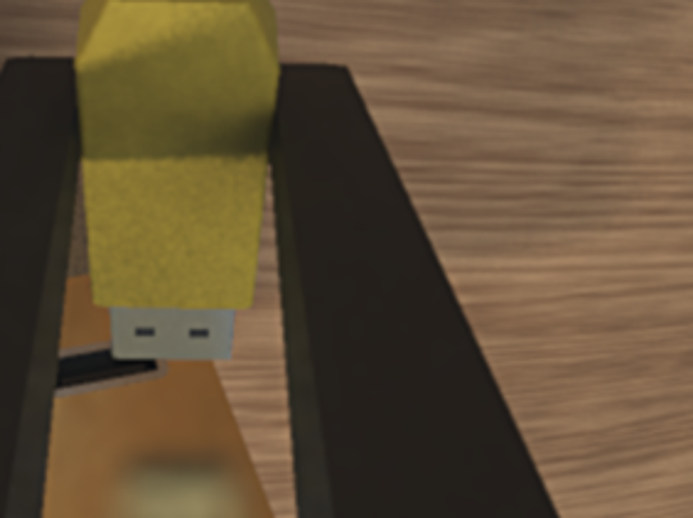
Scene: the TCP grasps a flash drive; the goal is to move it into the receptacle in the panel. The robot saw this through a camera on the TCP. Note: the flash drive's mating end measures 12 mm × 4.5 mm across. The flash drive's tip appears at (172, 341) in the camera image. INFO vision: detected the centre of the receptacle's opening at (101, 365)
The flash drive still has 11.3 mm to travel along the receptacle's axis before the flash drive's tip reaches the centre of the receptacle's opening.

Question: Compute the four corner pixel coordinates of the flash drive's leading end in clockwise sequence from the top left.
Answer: (114, 321), (230, 323), (231, 361), (112, 358)
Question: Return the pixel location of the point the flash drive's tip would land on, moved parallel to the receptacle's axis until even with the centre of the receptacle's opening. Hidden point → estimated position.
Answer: (174, 409)
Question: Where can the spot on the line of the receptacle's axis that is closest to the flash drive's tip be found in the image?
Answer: (95, 297)
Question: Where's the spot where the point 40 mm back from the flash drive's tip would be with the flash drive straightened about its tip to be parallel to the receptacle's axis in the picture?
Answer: (163, 18)
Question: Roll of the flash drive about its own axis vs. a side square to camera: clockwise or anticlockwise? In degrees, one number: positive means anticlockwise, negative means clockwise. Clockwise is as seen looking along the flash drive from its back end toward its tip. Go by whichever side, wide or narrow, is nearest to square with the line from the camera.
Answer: 0
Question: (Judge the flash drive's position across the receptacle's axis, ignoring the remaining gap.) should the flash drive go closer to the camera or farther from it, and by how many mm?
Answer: farther from the camera, 6.9 mm
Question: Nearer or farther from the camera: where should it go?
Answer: farther
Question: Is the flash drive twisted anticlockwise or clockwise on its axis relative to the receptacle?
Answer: clockwise
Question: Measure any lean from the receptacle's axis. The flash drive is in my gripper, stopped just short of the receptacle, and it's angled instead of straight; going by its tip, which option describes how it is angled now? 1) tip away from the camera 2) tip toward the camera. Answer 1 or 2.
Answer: 1
